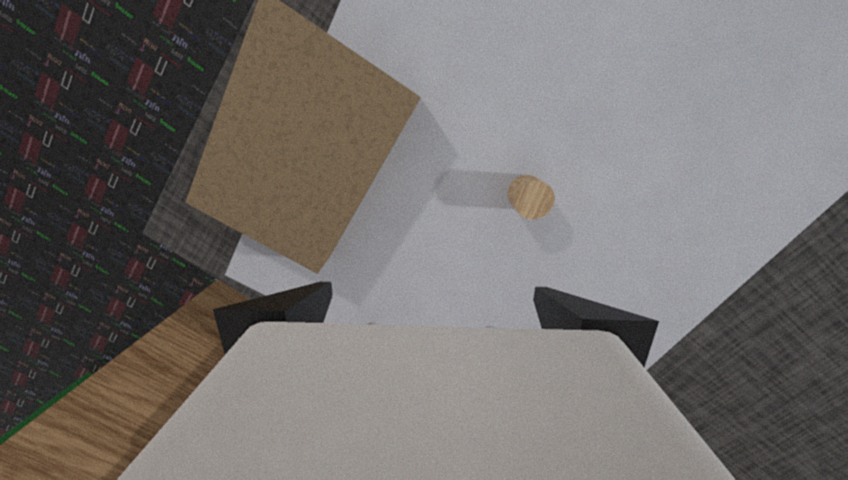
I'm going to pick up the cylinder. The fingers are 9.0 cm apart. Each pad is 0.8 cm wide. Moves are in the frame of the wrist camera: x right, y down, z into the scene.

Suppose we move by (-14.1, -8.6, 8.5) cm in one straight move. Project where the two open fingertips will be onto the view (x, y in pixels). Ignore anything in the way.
(168, 150) and (293, 151)

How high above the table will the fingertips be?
2.0 cm

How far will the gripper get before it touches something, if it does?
About 16.8 cm
